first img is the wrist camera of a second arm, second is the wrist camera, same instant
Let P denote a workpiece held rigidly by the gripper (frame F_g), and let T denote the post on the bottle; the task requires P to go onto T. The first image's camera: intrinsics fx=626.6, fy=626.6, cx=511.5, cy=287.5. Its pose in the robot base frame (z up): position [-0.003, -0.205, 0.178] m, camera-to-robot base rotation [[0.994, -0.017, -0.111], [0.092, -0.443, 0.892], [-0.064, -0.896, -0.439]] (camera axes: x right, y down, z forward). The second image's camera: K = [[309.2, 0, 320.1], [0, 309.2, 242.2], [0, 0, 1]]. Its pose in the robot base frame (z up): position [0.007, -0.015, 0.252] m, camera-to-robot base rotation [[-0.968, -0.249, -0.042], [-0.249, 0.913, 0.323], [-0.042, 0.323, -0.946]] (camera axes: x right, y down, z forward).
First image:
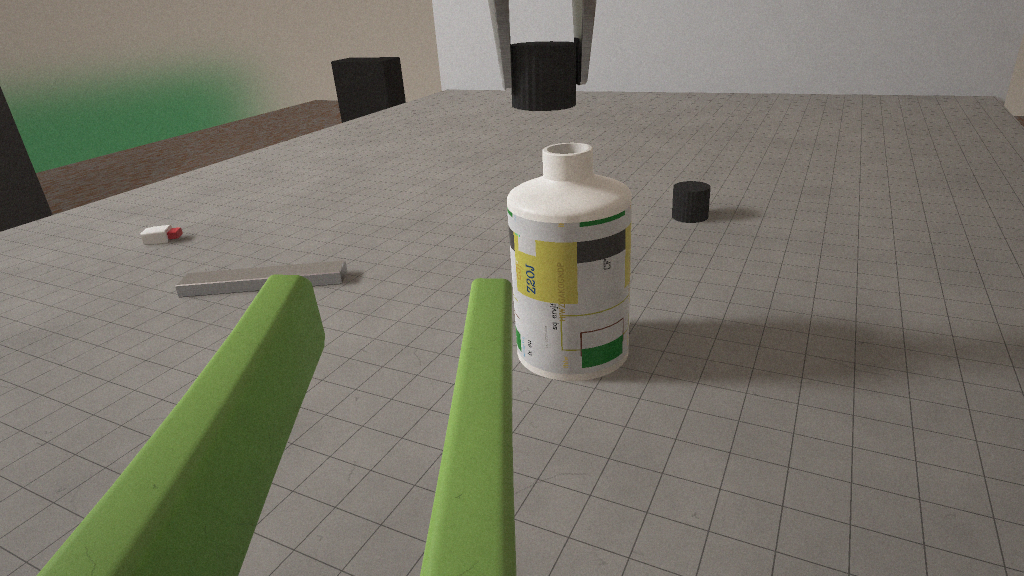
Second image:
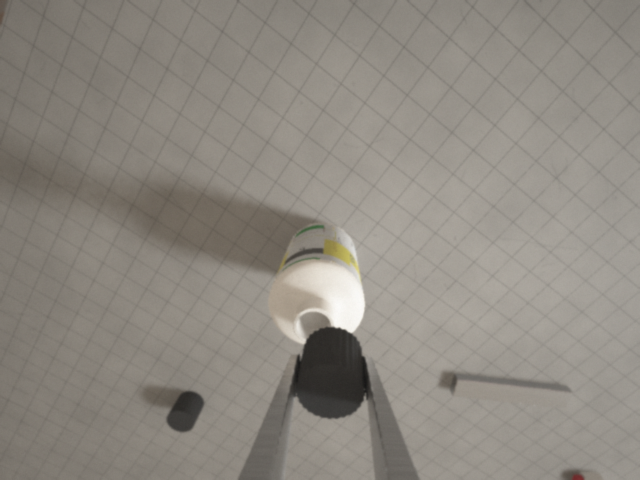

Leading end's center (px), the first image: [543, 105]
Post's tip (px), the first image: [567, 148]
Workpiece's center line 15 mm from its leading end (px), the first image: [543, 69]
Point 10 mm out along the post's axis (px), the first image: [566, 126]
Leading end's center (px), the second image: [332, 351]
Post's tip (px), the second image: [313, 326]
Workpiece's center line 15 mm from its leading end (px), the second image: [331, 373]
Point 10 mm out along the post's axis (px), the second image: [312, 337]
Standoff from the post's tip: 20.3 mm
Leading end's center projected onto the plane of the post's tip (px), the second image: [332, 326]
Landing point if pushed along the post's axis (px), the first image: [545, 150]

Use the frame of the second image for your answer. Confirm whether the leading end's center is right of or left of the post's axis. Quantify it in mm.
10.2 mm right

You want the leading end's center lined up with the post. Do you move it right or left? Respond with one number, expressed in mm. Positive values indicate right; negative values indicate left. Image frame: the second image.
-10.2

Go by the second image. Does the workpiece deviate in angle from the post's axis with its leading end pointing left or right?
Right

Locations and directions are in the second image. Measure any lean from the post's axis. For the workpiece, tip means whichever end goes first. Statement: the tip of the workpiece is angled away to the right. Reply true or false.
true

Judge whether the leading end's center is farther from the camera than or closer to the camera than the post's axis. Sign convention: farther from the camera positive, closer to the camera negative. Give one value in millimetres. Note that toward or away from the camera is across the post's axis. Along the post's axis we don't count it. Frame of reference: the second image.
-0.6

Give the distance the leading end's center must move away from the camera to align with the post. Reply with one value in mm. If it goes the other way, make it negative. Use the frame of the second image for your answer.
+0.6
